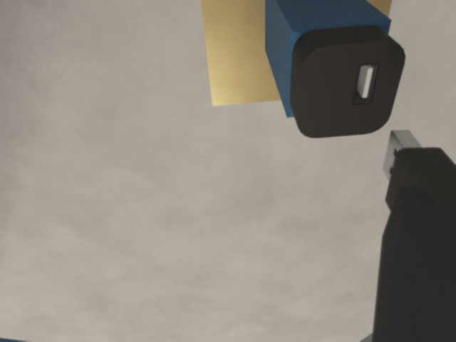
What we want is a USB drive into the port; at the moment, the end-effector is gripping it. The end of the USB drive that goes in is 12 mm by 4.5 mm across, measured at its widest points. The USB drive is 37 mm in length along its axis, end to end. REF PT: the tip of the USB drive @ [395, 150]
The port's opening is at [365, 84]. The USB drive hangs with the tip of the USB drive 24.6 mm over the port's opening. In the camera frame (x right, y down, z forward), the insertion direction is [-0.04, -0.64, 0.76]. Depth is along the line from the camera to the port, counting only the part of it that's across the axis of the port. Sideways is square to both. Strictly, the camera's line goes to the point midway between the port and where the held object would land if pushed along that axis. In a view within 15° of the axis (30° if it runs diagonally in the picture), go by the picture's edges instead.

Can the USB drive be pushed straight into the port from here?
Not yet. Swing the USB drive's back end 9° farther from the camera, pivoting on its tip. Move the USB drive 0.4 cm right and 0.5 cm closer to the camera. Then slide it straight in.
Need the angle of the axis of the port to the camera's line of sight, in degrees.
35°
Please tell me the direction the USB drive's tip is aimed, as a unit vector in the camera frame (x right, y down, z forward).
[0.08, -0.55, 0.83]
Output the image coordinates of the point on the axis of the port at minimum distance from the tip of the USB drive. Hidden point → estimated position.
[399, 129]
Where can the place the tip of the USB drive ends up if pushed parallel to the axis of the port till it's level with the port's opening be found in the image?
[363, 103]
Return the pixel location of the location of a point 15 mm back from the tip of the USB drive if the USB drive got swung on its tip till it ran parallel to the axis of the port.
[422, 189]
